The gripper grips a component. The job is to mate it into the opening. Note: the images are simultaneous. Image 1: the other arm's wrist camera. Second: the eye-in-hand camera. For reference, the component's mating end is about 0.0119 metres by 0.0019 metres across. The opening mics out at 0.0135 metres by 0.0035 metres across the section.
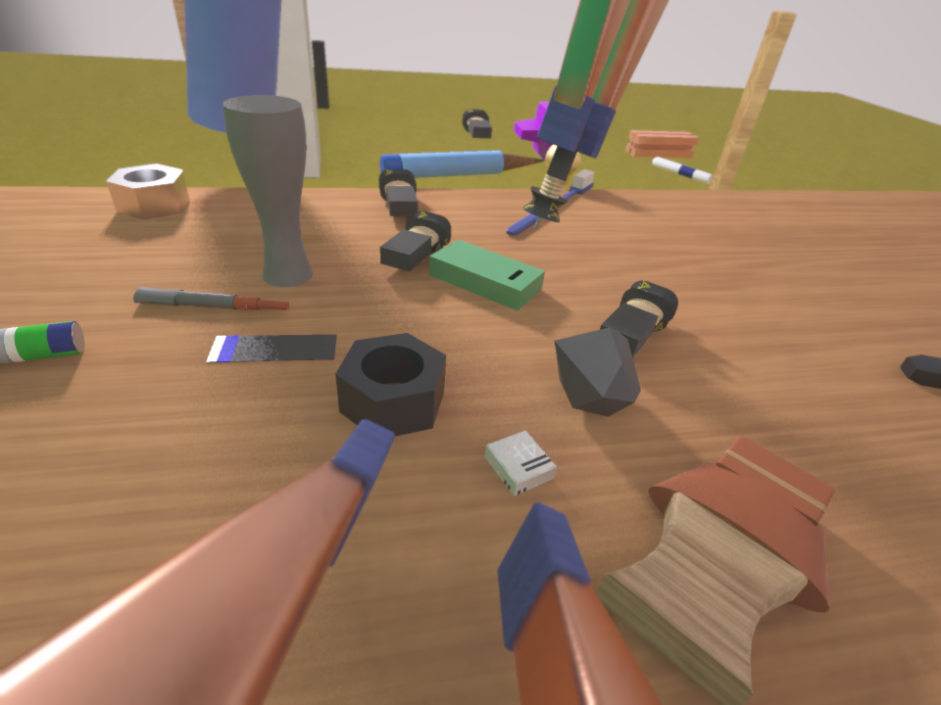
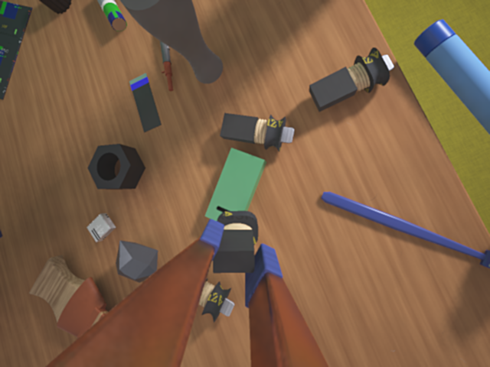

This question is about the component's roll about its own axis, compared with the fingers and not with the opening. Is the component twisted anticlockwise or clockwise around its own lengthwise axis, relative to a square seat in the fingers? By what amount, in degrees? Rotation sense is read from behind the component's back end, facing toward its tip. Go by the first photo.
anticlockwise, 27.2 degrees
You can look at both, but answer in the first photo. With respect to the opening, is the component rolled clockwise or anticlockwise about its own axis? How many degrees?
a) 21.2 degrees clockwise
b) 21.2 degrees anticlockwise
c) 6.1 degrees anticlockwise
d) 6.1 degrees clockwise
b
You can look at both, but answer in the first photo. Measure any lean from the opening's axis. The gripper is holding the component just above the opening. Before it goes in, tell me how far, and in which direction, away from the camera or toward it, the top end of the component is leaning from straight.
12.7 degrees, away from the camera
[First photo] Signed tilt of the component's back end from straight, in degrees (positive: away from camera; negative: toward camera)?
+12.7°
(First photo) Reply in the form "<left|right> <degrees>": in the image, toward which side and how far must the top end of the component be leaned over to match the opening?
left 12.2
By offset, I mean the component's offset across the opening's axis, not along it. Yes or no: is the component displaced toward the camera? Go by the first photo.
No
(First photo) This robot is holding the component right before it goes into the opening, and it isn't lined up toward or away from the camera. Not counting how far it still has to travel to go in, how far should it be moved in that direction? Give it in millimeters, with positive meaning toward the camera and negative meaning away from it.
+16.5 mm
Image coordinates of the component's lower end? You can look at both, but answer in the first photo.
(536, 228)
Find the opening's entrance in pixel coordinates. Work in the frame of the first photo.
(515, 274)
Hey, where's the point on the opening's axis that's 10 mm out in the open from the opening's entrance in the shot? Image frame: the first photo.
(518, 258)
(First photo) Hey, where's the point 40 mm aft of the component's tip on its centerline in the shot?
(564, 154)
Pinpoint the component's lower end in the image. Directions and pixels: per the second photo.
(237, 222)
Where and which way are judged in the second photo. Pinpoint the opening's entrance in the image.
(224, 210)
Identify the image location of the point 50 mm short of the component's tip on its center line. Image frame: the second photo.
(234, 255)
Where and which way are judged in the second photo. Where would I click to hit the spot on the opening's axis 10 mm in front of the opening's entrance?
(219, 211)
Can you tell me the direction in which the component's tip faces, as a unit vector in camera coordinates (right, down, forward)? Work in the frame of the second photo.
[0.00, -0.15, 0.99]
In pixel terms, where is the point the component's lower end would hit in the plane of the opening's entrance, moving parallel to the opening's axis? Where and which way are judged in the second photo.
(244, 219)
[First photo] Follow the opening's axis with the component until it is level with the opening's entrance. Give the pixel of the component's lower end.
(530, 263)
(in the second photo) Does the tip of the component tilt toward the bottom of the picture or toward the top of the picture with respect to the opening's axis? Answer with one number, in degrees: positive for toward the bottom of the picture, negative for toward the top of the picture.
-15.0
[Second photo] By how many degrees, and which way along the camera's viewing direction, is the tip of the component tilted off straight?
9.2° away from the camera
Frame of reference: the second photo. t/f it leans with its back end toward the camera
true
